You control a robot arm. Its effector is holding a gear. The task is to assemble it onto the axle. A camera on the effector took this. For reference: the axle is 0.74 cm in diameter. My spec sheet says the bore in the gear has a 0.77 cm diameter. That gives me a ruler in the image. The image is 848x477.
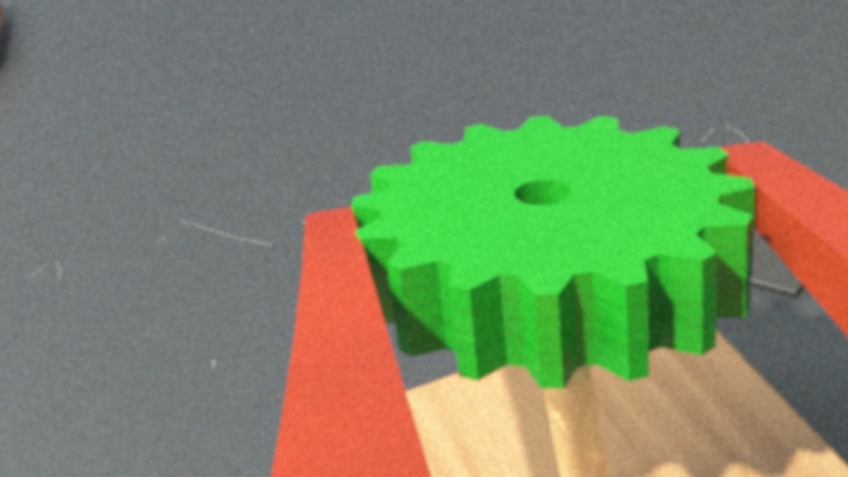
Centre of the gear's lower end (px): (547, 276)
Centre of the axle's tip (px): (564, 370)
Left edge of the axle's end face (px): (539, 373)
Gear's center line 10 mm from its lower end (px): (543, 215)
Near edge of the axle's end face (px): (568, 387)
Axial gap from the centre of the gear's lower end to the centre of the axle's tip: 18.3 mm
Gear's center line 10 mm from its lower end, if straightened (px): (537, 220)
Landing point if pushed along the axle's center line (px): (565, 370)
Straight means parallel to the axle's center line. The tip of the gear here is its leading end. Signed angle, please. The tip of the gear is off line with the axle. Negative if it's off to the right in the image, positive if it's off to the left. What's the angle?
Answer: 5.8°
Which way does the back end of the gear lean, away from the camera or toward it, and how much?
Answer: Away from the camera, 7.6 degrees.
